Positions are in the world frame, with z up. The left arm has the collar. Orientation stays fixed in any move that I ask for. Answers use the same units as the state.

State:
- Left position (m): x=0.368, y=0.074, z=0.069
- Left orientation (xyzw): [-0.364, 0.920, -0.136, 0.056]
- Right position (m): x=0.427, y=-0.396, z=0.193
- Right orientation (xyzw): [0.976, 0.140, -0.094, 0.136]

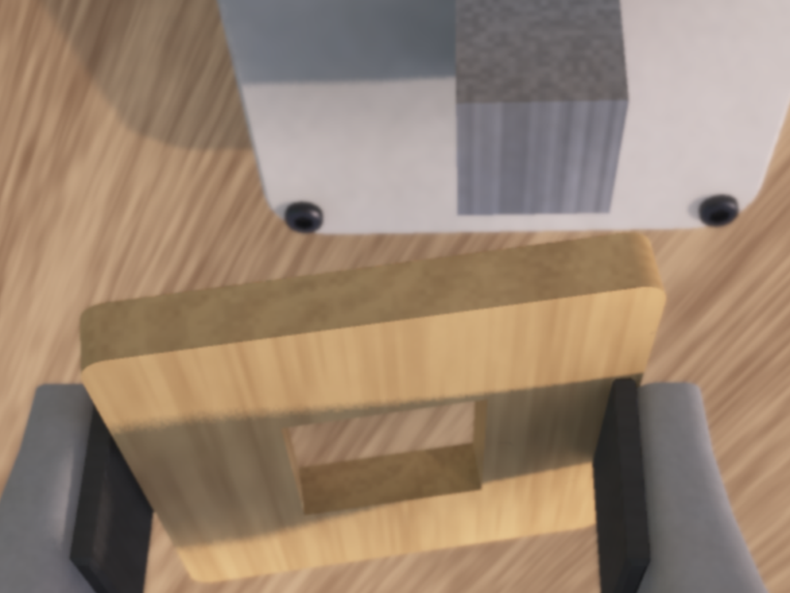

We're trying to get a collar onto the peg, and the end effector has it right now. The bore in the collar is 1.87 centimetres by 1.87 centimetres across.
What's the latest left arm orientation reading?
[-0.364, 0.920, -0.136, 0.056]
